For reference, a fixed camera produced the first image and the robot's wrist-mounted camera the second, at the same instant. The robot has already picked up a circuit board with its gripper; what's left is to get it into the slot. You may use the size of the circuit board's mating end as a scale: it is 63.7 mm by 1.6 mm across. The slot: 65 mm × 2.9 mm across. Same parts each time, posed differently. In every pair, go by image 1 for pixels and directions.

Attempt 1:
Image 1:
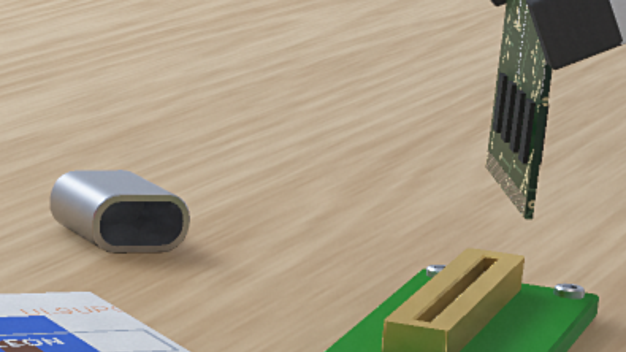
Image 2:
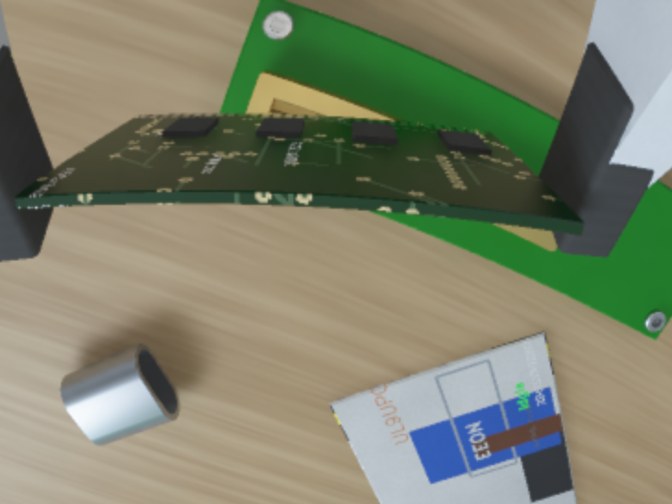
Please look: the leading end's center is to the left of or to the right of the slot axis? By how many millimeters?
Right, 7.4 mm

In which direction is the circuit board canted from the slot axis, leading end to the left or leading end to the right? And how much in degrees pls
0°

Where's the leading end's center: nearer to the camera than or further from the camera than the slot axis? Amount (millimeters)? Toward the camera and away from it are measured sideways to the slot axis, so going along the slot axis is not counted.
Further, 24.0 mm

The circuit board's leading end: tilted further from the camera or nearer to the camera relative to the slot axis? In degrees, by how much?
Nearer, 2°

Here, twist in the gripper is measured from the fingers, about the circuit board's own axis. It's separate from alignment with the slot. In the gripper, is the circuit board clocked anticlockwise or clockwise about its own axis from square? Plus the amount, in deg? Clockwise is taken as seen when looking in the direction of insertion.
Clockwise, 2°

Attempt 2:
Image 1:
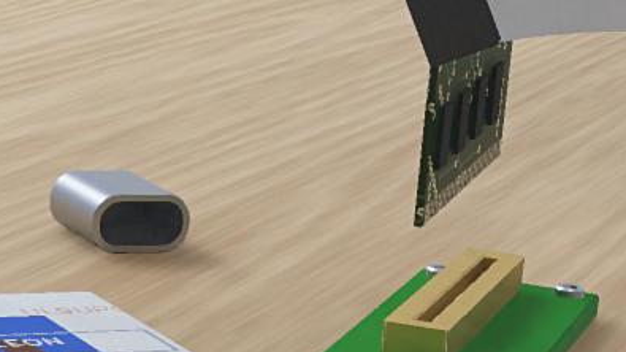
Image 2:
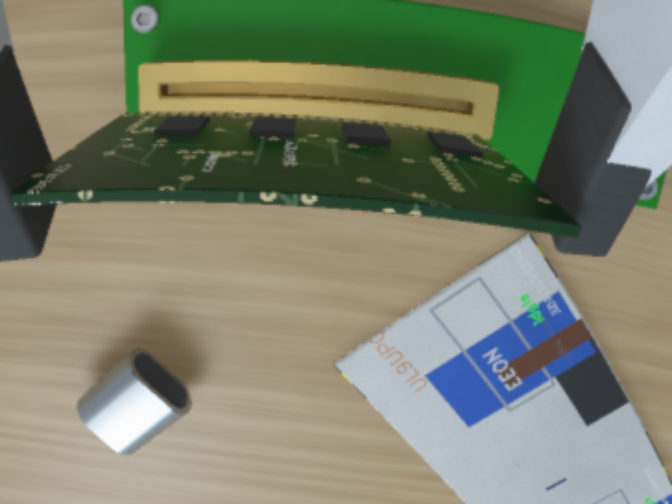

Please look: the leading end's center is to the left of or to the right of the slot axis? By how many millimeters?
Left, 2.2 mm

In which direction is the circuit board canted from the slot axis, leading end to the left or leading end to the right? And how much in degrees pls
Right, 1°

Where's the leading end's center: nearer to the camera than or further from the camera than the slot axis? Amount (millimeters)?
Further, 1.9 mm

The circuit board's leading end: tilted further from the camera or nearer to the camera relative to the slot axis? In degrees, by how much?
Further, 4°

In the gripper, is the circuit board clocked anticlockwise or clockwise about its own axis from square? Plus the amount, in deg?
Clockwise, 4°

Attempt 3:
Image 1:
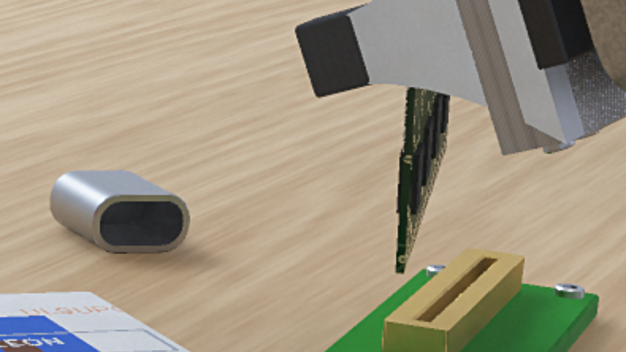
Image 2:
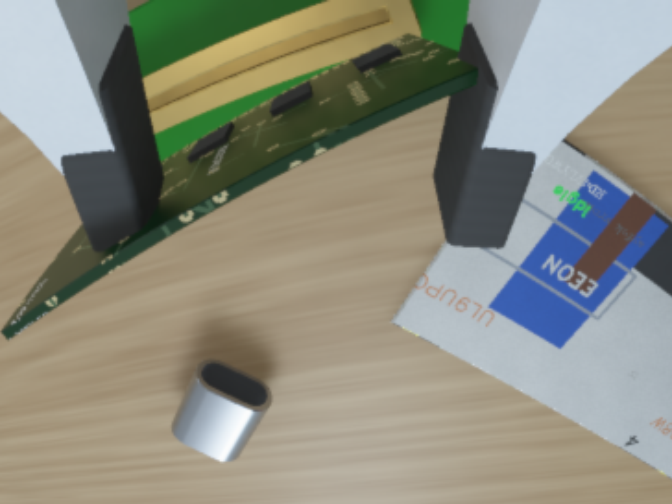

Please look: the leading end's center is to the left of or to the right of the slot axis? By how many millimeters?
Left, 8.8 mm

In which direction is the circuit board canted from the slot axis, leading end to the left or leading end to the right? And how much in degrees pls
Right, 3°

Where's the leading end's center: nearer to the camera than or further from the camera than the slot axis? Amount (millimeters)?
Nearer, 3.1 mm

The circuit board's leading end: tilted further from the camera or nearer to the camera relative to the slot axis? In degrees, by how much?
Further, 12°

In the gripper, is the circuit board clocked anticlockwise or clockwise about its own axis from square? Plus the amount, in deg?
Anticlockwise, 28°

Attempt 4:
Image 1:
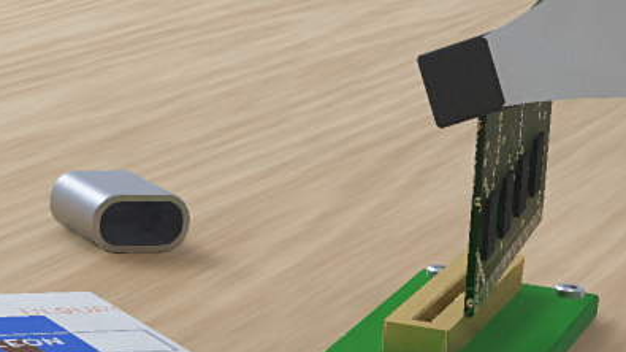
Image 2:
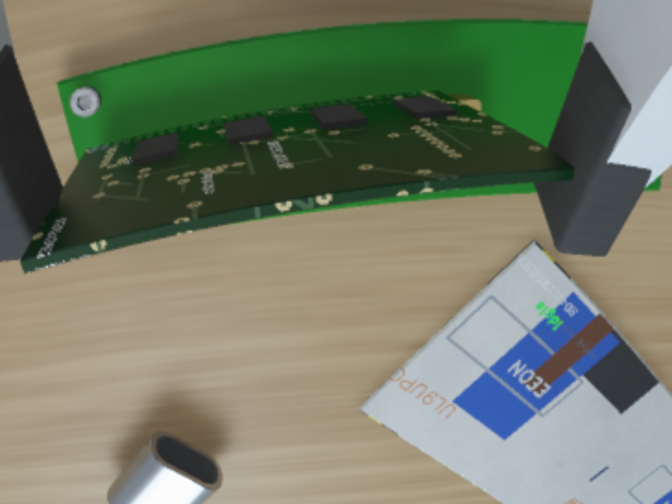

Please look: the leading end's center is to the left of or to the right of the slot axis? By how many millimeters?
Right, 8.4 mm

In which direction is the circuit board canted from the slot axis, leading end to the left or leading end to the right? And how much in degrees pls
Right, 3°

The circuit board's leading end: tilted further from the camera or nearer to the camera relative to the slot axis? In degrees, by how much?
Further, 7°

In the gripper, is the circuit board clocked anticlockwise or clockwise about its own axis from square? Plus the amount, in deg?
Anticlockwise, 7°

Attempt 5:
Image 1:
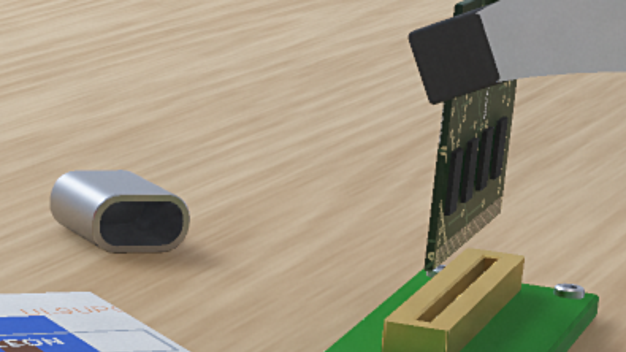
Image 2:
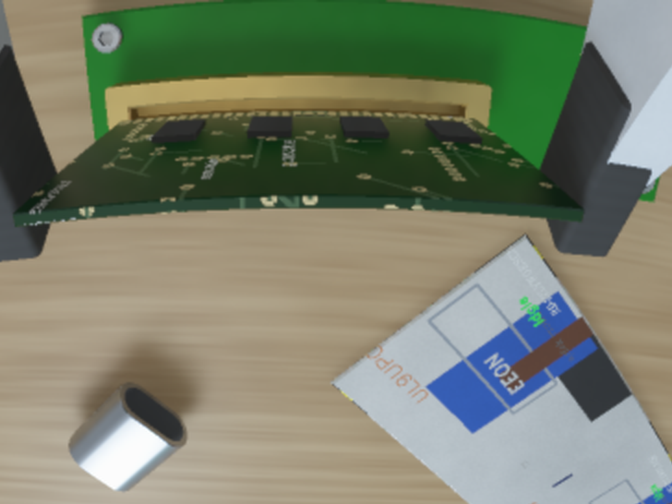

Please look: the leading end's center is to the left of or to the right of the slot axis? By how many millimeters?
0.0 mm

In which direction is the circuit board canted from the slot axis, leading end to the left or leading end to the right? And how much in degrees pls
0°

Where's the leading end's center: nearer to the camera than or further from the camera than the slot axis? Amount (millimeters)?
0.0 mm

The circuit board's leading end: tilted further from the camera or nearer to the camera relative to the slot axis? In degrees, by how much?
0°

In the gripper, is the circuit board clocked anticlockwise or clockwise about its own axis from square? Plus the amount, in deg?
0°
